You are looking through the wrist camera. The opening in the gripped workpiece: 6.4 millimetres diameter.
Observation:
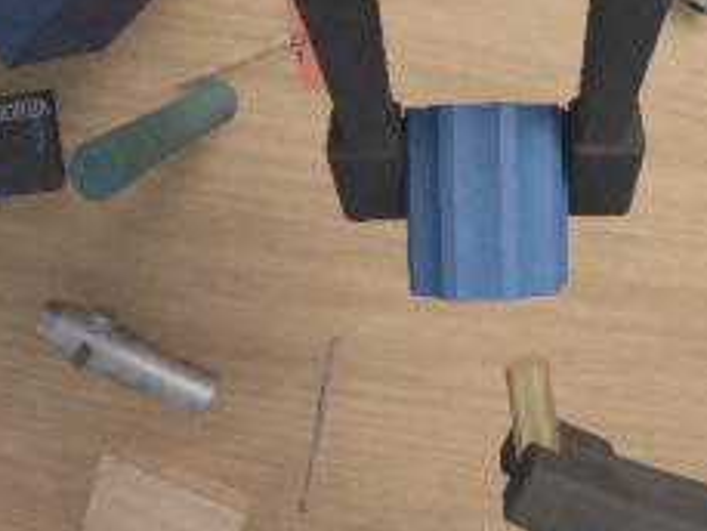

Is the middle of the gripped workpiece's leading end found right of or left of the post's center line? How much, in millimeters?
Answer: left, 3.8 mm
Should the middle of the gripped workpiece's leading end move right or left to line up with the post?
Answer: right
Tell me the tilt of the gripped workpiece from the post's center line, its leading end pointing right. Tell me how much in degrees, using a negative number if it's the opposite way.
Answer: -6
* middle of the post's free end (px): (526, 362)
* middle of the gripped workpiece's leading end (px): (487, 287)
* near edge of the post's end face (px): (527, 369)
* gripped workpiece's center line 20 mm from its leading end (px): (484, 134)
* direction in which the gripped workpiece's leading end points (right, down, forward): [0.01, 0.99, 0.14]
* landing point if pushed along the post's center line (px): (498, 366)
